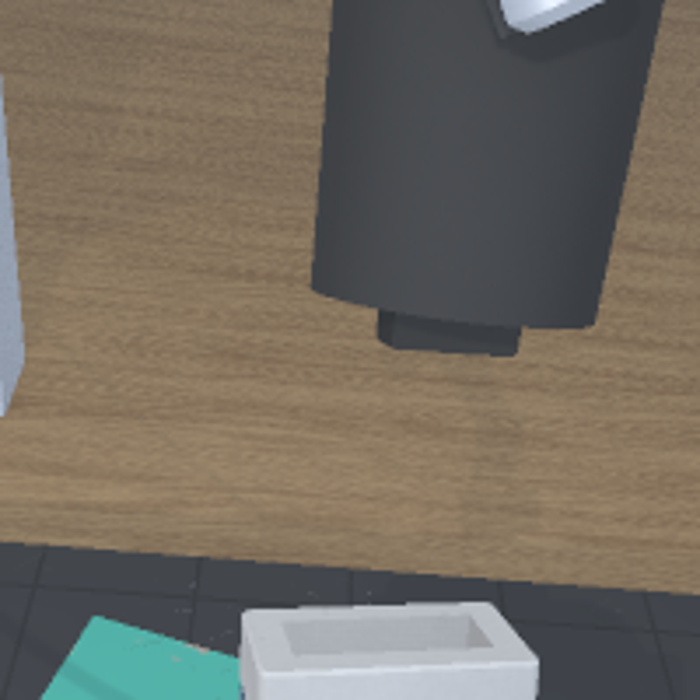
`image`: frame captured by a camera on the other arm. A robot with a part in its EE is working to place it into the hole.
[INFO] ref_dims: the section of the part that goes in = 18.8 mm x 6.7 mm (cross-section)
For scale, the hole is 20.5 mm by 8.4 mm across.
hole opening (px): (386, 634)
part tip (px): (445, 349)
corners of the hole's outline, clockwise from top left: (280, 621), (469, 614), (494, 647), (293, 655)
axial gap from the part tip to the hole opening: 21.4 mm
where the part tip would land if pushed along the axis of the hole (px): (435, 495)

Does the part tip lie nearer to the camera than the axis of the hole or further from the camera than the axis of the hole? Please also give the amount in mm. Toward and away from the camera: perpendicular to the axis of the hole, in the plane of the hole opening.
further, 50.9 mm

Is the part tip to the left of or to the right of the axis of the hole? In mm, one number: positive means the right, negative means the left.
4.7

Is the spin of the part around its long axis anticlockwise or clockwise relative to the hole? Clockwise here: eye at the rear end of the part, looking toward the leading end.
anticlockwise

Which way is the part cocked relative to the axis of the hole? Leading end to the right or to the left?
left

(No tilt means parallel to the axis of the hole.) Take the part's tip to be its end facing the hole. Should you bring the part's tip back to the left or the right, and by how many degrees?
The right, 4°
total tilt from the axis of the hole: 4 degrees
